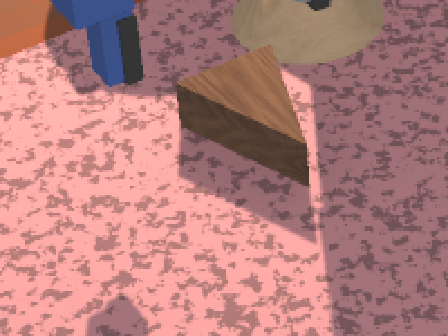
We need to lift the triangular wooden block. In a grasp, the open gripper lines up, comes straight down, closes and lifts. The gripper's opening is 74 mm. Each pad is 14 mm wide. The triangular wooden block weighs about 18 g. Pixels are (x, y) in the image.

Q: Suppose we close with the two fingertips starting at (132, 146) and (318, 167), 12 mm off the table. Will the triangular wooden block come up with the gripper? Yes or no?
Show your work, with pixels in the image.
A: Way in: clear.
The fingers overlap it by 10 mm from their tips.
Width at the pads: 11 mm
Once gripped, the pads press on it about 20° from head-on.
Weight: about 18 g
Center of mass: (252, 111), 36 mm horizontally from the middle of where it's gripped
The pads can hold that.
Answer: Yes
